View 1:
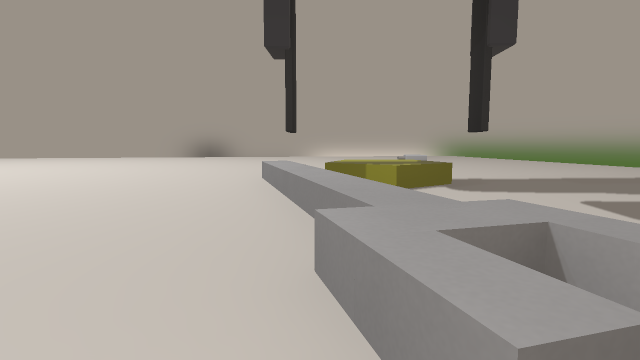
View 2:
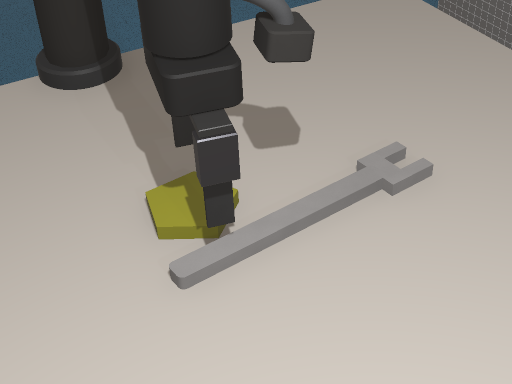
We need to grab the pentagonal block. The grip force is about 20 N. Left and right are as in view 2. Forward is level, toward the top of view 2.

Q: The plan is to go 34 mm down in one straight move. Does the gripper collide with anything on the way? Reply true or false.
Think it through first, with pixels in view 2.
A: Path of the gripper's tip: (203, 181) to (206, 214)
Height above the table: 31 mm to -3 mm
After 21 mm, a finger hits the wrench at (209, 245).
Answer: true
